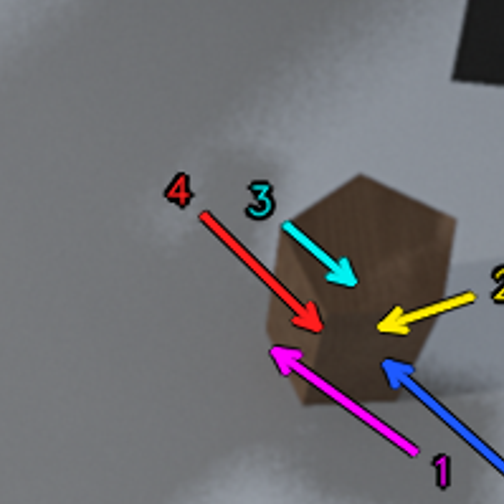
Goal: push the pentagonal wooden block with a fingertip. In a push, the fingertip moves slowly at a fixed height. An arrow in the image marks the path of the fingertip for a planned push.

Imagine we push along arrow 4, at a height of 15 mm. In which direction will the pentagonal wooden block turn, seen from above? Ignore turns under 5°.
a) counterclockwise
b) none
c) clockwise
a
